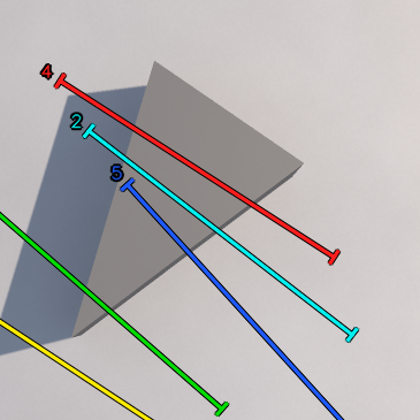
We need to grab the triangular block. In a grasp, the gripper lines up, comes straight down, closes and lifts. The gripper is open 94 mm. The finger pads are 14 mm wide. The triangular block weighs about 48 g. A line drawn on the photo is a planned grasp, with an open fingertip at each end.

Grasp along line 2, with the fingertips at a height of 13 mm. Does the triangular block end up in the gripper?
Yes
